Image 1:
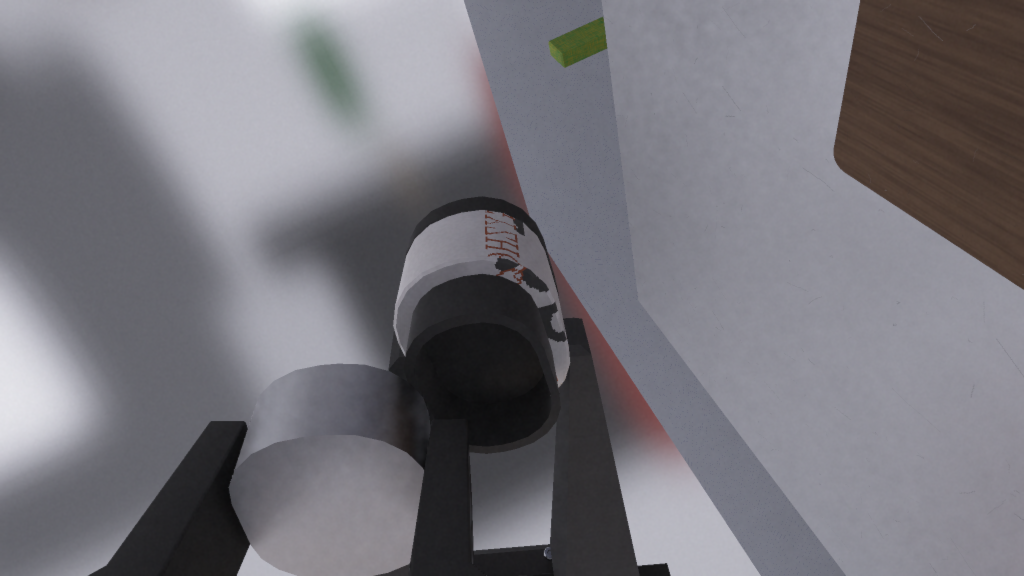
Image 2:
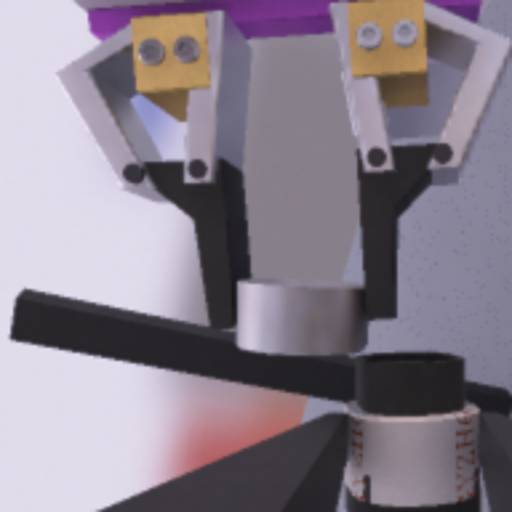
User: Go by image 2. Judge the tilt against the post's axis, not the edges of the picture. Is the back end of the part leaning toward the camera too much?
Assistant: Yes
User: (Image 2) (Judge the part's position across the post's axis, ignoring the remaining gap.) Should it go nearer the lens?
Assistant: No
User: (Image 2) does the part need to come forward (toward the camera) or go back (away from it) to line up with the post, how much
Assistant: back, 4.9 mm
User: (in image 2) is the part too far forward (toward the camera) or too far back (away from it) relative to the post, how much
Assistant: too far forward, 4.9 mm
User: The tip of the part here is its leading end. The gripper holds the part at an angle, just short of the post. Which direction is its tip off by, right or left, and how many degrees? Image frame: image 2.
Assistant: Left, 4 degrees
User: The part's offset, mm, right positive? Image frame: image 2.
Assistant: -26.1 mm
